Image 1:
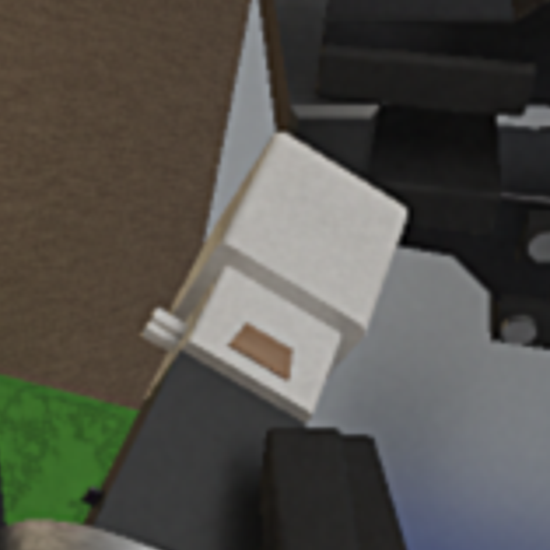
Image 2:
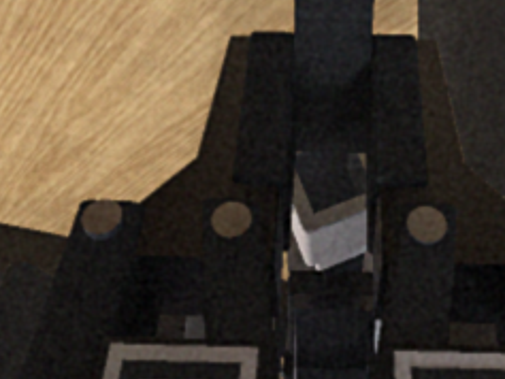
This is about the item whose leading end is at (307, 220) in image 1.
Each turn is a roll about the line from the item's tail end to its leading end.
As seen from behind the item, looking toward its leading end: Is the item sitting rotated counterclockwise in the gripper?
no
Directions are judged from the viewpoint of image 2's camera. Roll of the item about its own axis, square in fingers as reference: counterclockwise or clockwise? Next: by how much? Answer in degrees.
23 degrees counterclockwise
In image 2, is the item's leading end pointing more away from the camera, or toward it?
toward
